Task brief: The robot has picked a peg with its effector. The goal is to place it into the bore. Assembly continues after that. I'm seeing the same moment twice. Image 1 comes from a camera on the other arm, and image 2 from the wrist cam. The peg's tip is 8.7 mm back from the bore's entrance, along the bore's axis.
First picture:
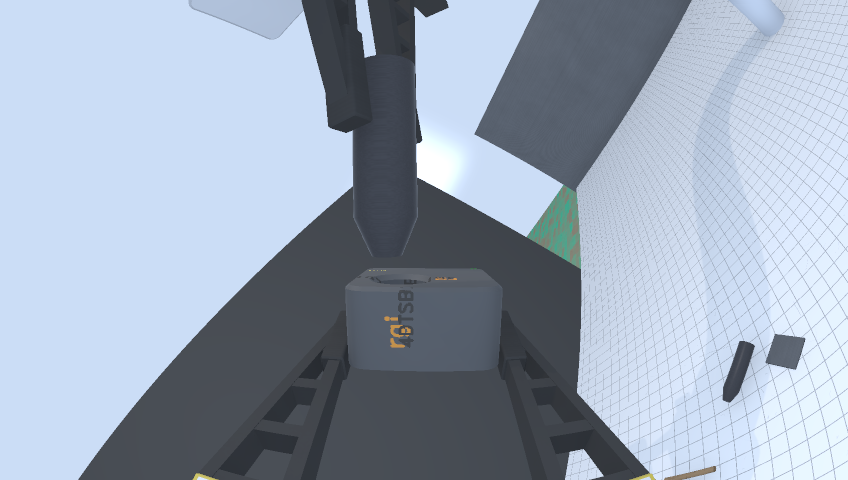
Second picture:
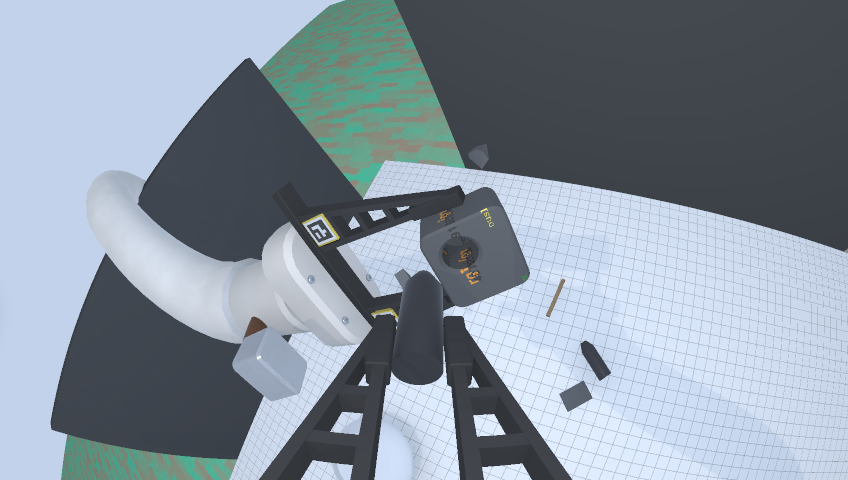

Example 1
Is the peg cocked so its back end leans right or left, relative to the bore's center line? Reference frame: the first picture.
left
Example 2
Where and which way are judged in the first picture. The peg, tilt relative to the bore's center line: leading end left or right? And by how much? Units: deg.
right, 2 degrees
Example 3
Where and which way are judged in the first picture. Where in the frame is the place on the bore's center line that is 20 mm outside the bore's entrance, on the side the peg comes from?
[401, 212]
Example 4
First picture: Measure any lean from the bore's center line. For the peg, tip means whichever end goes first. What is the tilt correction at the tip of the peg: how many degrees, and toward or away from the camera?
2° toward the camera
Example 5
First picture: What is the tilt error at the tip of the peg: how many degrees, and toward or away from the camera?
2° away from the camera
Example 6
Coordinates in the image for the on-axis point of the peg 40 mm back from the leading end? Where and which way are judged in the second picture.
[418, 347]
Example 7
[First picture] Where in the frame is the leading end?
[387, 255]
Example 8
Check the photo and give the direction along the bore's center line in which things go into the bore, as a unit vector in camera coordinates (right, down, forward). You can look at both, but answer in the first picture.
[0.00, 1.00, 0.05]
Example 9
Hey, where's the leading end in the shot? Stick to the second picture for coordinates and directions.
[423, 277]
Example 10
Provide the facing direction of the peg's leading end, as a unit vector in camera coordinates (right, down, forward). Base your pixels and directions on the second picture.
[0.04, -0.48, 0.88]
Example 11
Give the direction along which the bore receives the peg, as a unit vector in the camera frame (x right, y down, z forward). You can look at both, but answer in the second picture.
[0.00, -0.48, 0.88]
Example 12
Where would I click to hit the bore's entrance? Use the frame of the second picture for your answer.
[460, 255]
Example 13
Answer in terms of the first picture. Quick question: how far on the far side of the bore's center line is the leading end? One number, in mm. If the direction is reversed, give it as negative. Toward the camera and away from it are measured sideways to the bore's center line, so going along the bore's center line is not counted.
-16.5
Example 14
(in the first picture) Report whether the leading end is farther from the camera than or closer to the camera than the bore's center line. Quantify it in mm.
closer, 16.5 mm
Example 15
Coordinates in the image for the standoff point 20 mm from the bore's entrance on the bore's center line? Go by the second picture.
[465, 282]
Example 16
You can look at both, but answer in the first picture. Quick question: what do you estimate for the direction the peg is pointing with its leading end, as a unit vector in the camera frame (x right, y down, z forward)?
[0.02, 1.00, 0.08]
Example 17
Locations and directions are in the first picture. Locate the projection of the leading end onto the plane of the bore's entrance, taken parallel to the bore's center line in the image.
[387, 289]
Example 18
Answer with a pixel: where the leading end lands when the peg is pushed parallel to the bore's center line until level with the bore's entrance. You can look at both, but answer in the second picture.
[423, 266]
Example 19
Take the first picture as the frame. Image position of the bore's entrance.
[401, 278]
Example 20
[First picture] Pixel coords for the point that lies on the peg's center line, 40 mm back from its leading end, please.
[384, 100]
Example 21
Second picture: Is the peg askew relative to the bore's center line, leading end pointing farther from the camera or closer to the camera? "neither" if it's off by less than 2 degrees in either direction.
neither
